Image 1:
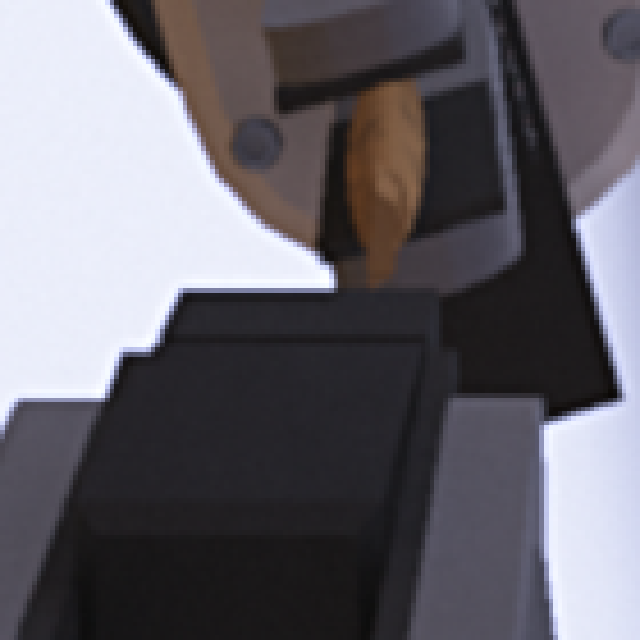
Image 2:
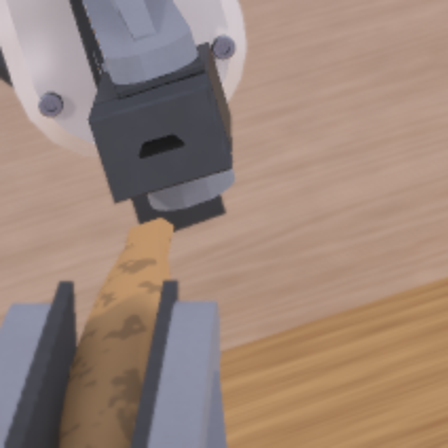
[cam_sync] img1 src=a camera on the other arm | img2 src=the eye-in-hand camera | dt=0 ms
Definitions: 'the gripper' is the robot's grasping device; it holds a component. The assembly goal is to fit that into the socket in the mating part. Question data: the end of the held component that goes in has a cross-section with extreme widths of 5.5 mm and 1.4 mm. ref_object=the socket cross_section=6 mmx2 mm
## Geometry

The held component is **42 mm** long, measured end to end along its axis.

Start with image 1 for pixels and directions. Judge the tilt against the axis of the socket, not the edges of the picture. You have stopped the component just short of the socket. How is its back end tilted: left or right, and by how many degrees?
Left, 4°
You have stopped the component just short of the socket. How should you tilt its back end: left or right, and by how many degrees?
Right, 4°
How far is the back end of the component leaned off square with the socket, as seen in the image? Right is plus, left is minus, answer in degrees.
-4°
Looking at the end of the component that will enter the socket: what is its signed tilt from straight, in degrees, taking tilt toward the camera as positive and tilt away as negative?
7°
